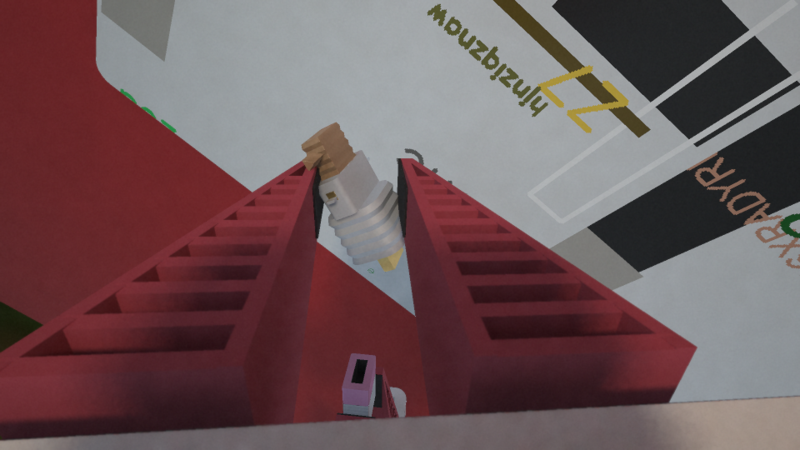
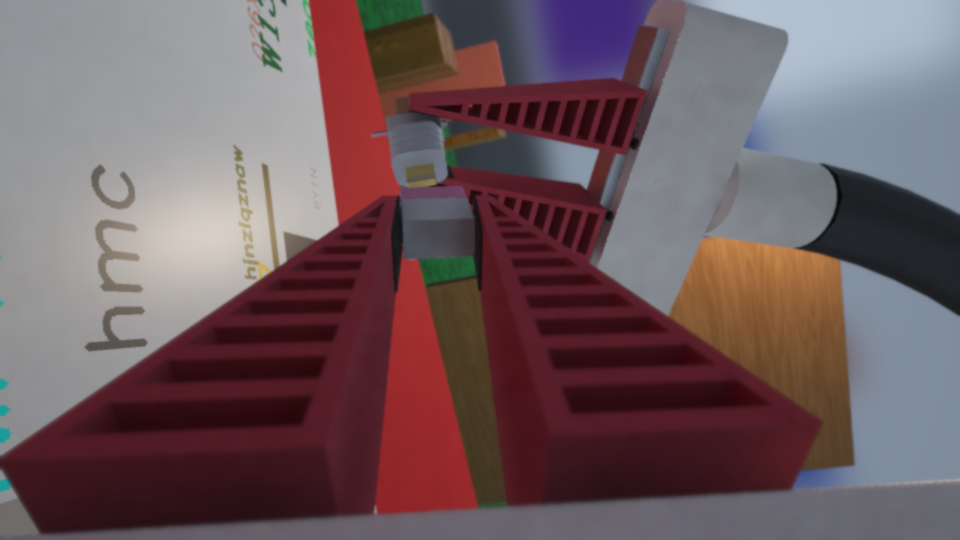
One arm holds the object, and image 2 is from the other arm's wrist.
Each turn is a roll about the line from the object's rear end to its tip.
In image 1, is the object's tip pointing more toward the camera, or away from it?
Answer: Away

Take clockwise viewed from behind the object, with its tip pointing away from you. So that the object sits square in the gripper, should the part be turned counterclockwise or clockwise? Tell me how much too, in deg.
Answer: 23° counterclockwise

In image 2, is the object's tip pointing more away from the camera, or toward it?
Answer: Toward
